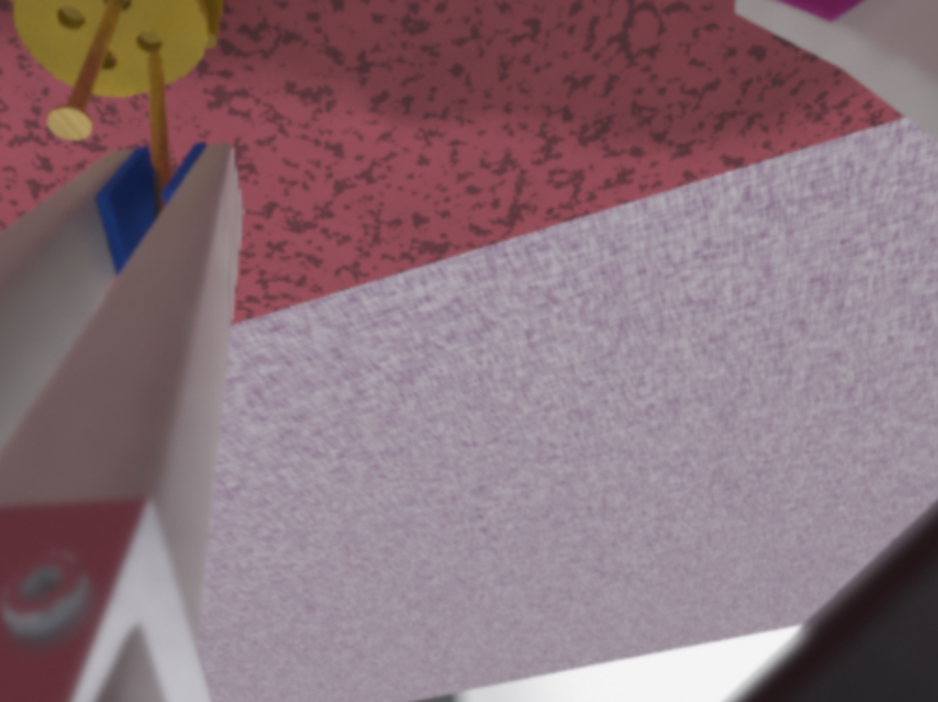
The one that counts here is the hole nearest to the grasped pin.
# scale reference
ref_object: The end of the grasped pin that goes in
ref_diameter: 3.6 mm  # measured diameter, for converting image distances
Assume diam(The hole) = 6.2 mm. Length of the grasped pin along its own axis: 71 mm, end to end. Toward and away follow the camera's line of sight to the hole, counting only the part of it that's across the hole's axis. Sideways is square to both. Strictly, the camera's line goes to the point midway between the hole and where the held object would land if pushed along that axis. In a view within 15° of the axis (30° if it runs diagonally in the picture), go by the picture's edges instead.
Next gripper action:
Tilt the grasped pin's rear end 9° left and 5° farther from the camera, pivoting on its tip. Shift the grasped pin 1.6 mm left. Then guide it straight in.
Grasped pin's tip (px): (154, 48)
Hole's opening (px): (149, 42)
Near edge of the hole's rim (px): (151, 33)
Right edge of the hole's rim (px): (161, 46)
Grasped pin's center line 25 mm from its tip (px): (158, 108)
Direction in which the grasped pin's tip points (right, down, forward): [-0.27, -0.66, 0.70]
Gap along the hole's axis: 2.8 mm
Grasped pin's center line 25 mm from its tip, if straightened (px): (136, 111)
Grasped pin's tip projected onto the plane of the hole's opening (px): (156, 42)
